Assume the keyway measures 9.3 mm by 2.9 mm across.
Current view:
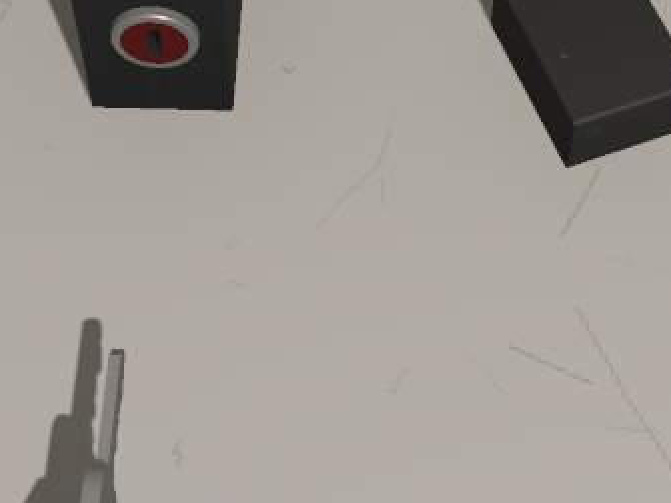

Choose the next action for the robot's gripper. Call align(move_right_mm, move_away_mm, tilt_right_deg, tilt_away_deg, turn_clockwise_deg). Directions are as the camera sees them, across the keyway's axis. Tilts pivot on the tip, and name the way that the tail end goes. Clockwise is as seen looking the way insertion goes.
align(0.1, 0.0, 0, 0, 0)
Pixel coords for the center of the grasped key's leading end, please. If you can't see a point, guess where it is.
(118, 351)
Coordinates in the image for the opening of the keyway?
(154, 43)
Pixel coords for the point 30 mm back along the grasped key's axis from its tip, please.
(101, 499)
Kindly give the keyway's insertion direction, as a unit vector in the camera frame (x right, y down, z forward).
[0.01, -0.82, 0.57]
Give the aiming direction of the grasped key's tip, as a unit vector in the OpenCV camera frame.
[0.01, -0.82, 0.57]
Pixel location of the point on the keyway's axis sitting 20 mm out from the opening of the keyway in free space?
(145, 121)
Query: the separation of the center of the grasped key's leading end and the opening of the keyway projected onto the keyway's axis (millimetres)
73.0 mm
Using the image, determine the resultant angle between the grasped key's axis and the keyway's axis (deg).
0.2°
